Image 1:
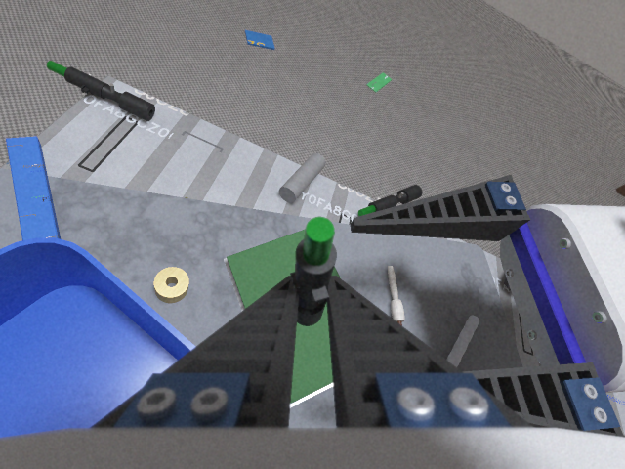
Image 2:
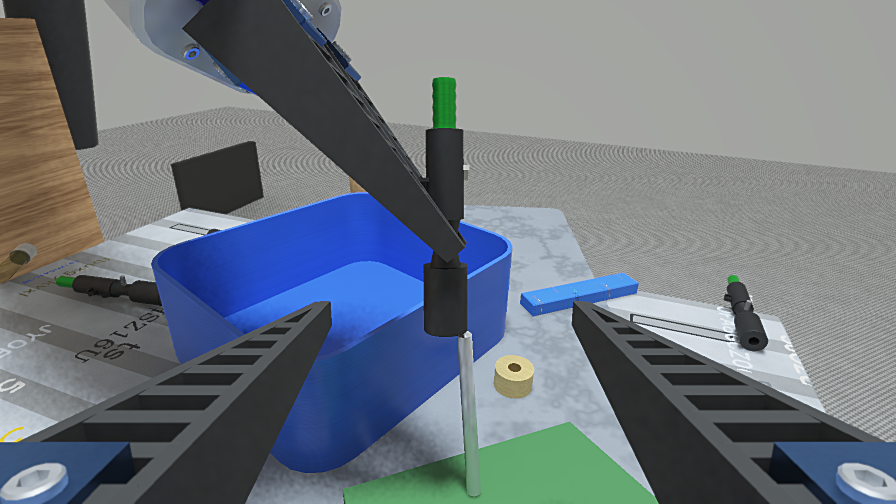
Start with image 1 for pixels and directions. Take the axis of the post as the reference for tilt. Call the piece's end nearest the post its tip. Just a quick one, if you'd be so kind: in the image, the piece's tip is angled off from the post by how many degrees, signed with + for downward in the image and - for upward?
+3°
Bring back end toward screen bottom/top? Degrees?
Toward screen bottom, 3°
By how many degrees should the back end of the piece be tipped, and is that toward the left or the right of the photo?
4°, toward the right.
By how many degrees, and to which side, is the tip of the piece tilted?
4° to the right
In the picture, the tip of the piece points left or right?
right
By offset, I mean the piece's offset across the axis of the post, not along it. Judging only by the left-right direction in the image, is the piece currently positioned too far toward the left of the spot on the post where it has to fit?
No
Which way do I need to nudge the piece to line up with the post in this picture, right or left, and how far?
Left, 4.8 mm
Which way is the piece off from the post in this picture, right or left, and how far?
Right, 4.8 mm
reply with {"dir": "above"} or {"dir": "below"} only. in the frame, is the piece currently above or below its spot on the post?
{"dir": "below"}
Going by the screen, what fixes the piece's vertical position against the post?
Bring it higher
